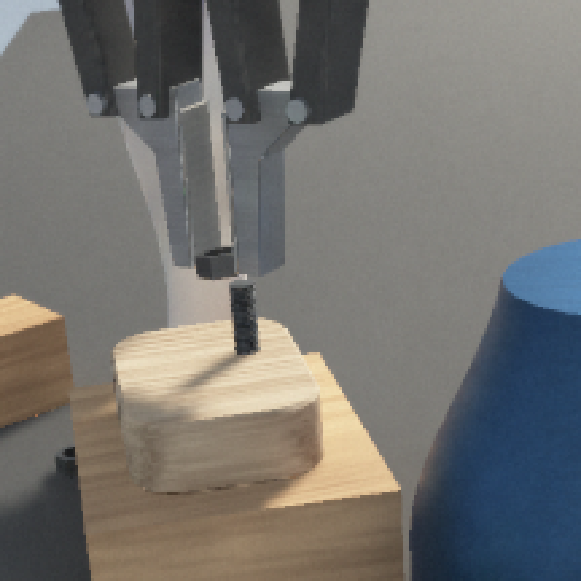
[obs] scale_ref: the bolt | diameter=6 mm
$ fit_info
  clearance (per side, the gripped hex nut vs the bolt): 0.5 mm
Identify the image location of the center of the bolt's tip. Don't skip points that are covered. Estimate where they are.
(241, 282)

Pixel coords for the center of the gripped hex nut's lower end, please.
(222, 274)

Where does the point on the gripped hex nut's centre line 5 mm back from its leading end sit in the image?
(219, 252)

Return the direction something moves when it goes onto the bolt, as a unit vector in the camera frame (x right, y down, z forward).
[0.13, 0.89, 0.44]

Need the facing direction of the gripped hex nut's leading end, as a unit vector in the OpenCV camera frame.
[0.16, 0.92, 0.34]

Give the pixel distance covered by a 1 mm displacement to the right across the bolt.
4.5

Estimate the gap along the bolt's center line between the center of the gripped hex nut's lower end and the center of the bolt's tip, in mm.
3.5

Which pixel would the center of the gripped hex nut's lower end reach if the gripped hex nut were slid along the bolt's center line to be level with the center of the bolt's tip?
(224, 289)

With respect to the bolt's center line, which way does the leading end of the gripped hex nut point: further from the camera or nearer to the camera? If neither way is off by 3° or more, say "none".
nearer

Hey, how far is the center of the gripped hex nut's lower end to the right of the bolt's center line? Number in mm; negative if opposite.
-4.0

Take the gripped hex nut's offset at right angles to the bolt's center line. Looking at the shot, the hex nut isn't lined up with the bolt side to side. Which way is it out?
Left
